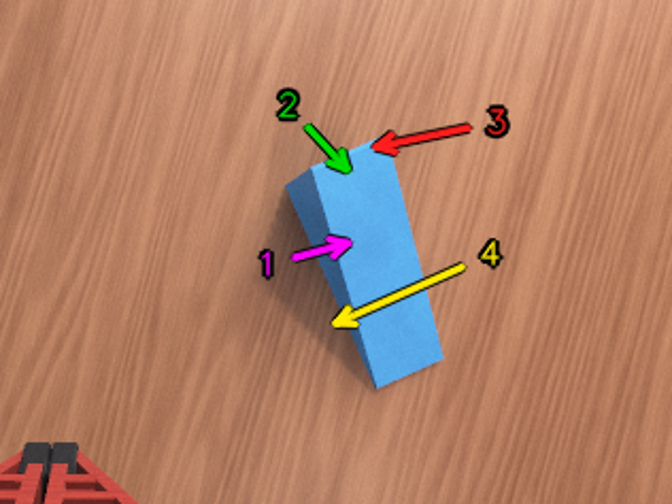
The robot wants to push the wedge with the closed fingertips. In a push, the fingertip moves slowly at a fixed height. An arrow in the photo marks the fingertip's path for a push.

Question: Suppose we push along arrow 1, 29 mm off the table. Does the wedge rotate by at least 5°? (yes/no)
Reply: no
